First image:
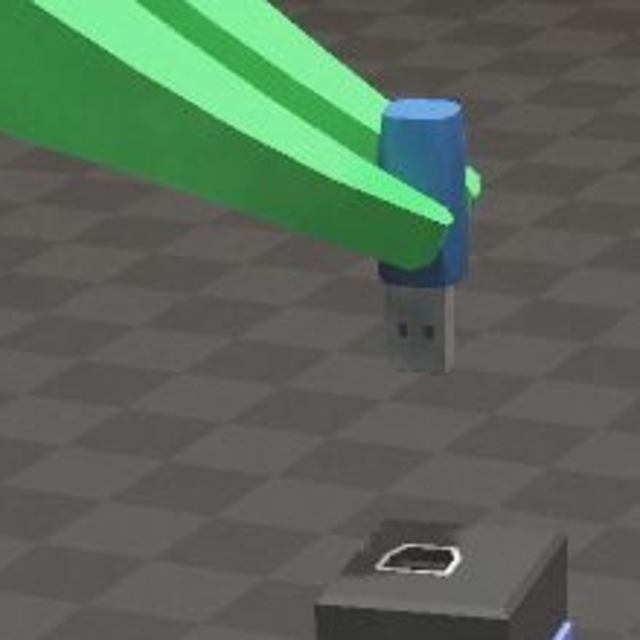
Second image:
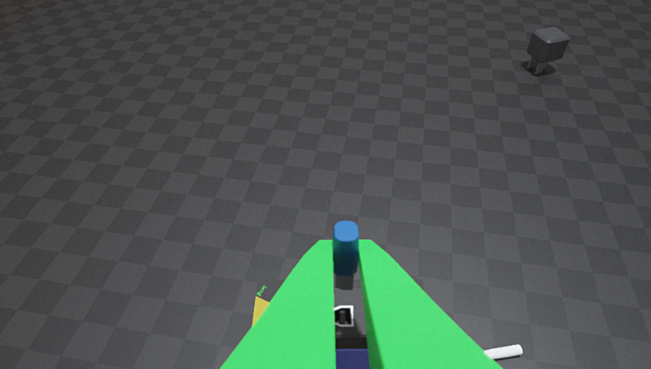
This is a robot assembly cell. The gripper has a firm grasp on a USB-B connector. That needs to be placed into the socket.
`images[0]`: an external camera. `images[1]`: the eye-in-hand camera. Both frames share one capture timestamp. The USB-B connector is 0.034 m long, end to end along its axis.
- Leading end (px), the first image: (423, 363)
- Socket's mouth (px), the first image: (421, 559)
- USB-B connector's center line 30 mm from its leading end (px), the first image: (421, 141)
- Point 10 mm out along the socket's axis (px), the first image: (419, 489)
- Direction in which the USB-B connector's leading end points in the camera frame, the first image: [0.03, 0.89, 0.45]
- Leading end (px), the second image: (343, 282)
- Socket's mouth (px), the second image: (342, 316)
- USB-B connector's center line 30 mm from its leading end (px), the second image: (345, 238)
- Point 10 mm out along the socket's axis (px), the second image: (343, 305)
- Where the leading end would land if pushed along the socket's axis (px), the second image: (342, 313)
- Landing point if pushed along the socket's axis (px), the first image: (429, 560)

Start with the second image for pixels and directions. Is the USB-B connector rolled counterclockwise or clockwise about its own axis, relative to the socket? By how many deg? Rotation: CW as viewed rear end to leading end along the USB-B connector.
0°

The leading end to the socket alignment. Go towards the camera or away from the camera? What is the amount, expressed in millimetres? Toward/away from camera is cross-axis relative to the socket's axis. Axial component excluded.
Towards, 1.2 mm

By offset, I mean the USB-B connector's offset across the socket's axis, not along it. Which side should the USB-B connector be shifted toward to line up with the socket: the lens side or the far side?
the lens side

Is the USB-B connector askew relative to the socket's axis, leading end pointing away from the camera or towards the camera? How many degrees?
Towards, 1°
